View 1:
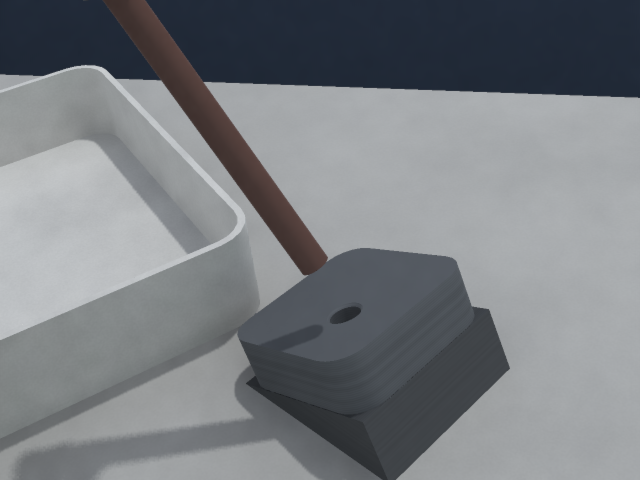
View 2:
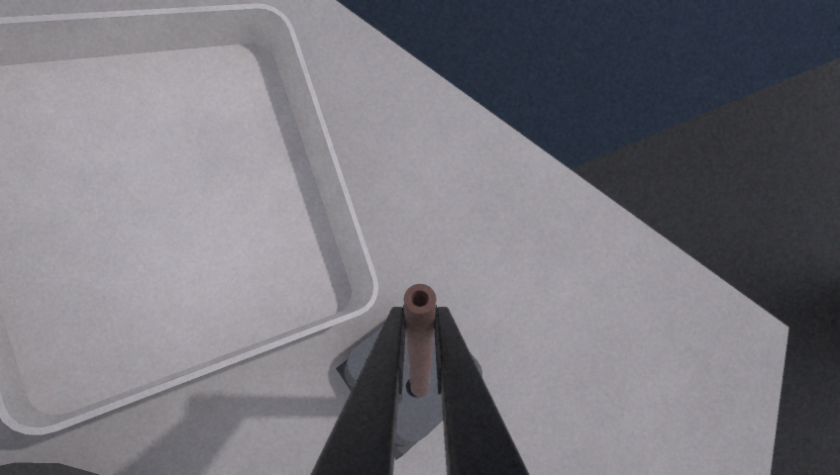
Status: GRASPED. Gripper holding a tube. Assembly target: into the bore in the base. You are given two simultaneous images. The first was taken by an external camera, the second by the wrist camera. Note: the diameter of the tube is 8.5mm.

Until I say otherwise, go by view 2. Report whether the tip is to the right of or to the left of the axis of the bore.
Left
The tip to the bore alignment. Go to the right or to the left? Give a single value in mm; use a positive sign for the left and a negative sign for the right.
-2
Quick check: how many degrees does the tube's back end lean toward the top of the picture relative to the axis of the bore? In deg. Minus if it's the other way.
-0.7
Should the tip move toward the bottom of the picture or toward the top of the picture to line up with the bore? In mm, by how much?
Up, 4 mm
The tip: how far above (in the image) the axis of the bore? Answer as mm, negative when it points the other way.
-4
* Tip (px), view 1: (315, 265)
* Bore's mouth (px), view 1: (344, 313)
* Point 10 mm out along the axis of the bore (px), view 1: (332, 283)
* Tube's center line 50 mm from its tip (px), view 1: (209, 118)
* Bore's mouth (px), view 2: (415, 386)
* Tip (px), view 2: (420, 387)
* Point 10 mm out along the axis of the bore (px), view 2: (419, 382)
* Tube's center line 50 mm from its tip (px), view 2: (420, 359)
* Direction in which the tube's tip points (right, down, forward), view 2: [0.00, 0.47, 0.89]
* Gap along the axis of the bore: 19 mm
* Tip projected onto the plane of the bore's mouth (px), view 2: (411, 395)
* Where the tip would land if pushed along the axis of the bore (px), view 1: (338, 322)
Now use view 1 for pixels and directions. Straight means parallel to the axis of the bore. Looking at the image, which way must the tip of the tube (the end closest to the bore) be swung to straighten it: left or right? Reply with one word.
left
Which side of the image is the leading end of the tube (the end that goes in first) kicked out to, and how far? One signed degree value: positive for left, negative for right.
-12.8°
